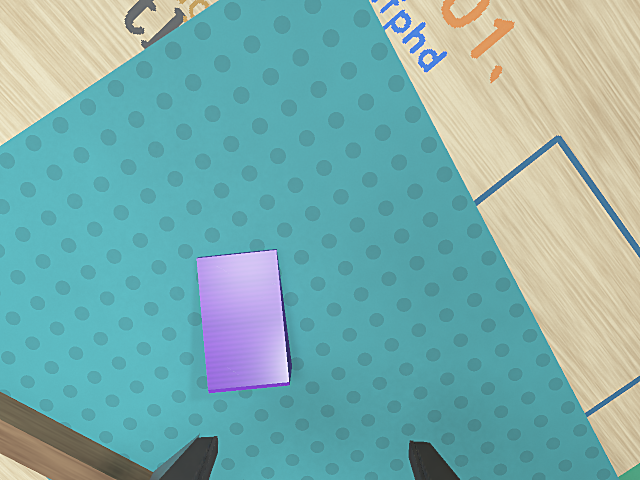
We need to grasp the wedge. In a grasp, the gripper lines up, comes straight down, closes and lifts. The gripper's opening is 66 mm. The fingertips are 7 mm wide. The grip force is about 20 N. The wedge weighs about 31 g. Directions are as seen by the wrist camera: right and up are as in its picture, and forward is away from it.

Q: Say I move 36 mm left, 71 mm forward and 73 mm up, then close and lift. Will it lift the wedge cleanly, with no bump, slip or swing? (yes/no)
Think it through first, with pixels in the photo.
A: Open fingertips: [180, 236] and [309, 239]
Their height above the table: 7 mm
Way in: clear.
Between the pads: nothing. They close 20 mm to the side of it.
Answer: no

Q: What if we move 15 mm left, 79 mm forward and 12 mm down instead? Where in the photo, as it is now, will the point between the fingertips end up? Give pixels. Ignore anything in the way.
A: [286, 397]

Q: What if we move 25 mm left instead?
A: [240, 445]

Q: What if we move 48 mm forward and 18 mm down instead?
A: [315, 435]
